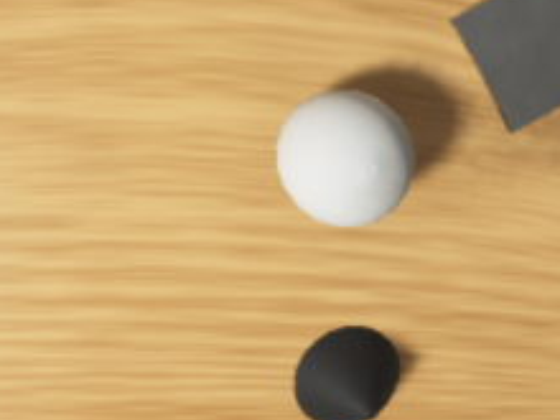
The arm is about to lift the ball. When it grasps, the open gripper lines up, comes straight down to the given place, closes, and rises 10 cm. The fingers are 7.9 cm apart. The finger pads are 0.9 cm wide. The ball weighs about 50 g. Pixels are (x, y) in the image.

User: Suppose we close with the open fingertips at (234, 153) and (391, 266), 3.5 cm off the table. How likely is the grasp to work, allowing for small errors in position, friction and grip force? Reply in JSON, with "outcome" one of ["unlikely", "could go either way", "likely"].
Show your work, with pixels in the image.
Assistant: Way in: clear.
The fingers overlap it by 1.0 cm from their tips.
They meet a corner or a slope.
That's too steep for friction to hold.
Answer: {"outcome": "unlikely"}
